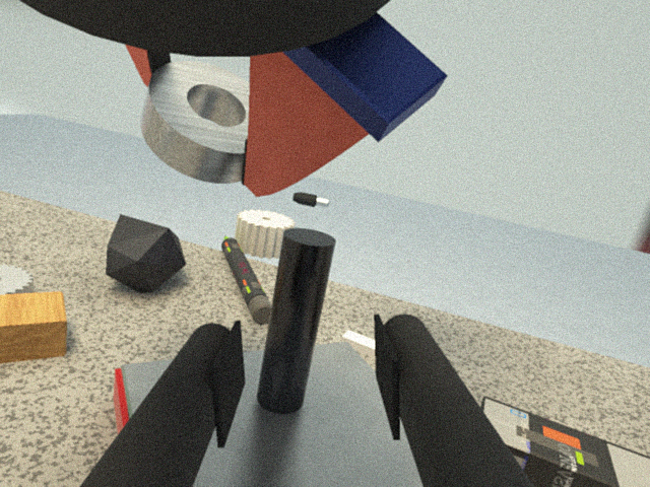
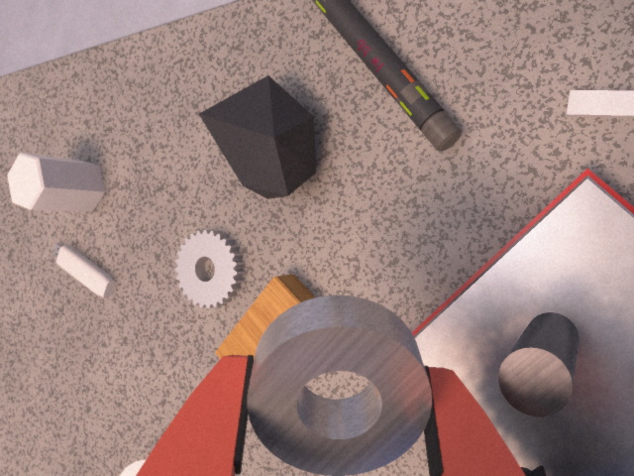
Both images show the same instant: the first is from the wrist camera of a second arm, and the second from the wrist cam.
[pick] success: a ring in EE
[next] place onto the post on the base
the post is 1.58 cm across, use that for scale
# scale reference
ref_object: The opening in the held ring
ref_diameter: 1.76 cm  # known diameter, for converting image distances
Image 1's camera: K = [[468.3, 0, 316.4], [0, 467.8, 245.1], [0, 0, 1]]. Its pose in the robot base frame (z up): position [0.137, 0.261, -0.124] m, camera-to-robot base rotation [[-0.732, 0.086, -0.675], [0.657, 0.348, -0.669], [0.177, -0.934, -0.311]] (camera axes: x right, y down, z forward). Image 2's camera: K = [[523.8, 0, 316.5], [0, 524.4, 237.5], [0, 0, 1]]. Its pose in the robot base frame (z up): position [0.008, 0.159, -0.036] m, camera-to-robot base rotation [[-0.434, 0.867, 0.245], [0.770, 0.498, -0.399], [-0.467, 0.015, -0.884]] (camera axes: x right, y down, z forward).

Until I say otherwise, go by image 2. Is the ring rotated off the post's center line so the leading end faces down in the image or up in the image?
Up
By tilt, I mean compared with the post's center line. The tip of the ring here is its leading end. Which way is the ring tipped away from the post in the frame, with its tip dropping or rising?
rising
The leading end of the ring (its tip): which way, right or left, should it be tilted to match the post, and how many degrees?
Right, 26°
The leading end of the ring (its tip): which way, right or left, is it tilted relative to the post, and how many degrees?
Left, 26°
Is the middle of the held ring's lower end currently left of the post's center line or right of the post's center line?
Left
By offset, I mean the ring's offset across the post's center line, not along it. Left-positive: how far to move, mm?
-40.0 mm
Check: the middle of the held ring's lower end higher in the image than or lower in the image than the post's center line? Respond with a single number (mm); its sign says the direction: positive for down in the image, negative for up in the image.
-3.2
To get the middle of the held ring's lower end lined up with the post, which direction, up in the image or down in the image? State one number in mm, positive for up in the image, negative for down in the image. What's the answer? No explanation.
-3.2
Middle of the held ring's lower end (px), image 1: [204, 137]
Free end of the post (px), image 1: [309, 236]
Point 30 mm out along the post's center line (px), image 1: [328, 134]
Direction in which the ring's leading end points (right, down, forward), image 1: [-0.44, 0.56, 0.70]
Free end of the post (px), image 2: [534, 382]
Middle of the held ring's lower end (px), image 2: [336, 368]
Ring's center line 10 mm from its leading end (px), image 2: [338, 396]
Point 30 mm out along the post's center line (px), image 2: [517, 425]
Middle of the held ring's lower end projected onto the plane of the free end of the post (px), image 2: [371, 349]
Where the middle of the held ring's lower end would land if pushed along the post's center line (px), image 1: [198, 202]
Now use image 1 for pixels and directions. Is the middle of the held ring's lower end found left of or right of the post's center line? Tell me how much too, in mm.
Left, 35.2 mm
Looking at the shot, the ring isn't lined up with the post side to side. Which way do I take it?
Right
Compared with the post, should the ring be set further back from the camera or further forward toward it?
Further forward
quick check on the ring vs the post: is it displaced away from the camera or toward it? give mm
away from the camera, 19.3 mm
